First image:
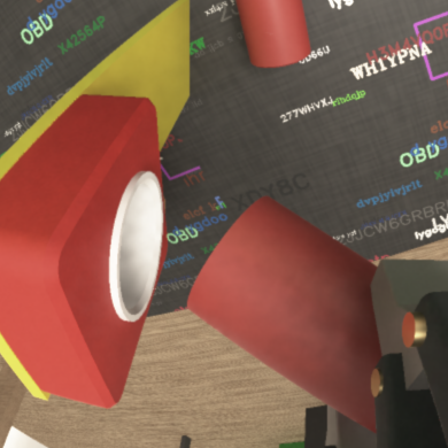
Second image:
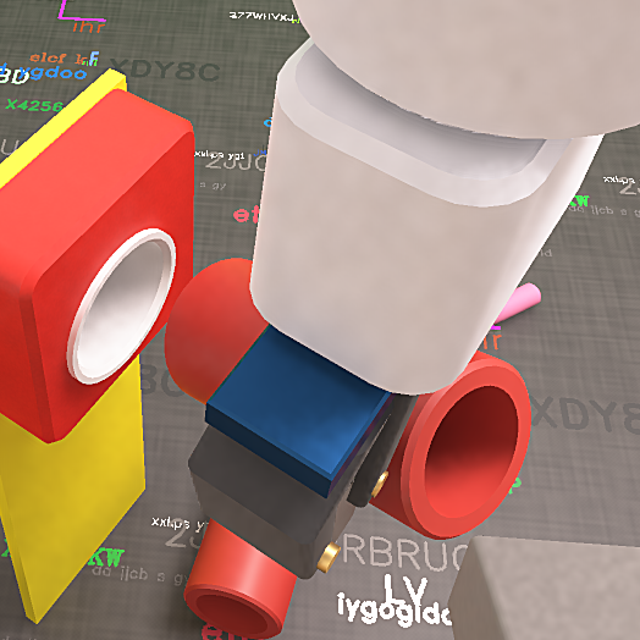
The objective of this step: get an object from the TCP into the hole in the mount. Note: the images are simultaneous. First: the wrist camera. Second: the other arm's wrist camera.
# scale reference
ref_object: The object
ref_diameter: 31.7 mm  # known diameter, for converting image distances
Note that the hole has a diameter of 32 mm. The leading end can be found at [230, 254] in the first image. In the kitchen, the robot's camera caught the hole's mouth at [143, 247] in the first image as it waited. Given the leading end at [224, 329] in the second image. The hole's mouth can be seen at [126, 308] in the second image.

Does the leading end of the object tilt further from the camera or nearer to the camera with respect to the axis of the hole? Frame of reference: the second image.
further

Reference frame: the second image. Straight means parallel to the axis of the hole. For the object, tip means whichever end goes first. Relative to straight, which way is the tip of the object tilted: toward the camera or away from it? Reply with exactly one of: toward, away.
away

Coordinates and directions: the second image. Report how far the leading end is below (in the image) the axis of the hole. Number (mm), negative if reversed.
-7

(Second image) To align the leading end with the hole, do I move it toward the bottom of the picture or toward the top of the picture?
down

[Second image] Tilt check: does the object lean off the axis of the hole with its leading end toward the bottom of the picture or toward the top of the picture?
down
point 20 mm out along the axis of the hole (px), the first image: [221, 256]
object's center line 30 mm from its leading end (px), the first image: [340, 328]
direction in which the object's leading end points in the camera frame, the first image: [-0.81, -0.52, 0.26]
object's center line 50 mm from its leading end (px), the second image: [398, 415]
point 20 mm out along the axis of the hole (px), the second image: [200, 351]
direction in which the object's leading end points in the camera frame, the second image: [-0.56, -0.21, 0.80]
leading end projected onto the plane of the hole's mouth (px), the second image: [140, 282]
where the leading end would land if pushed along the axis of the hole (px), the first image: [136, 242]
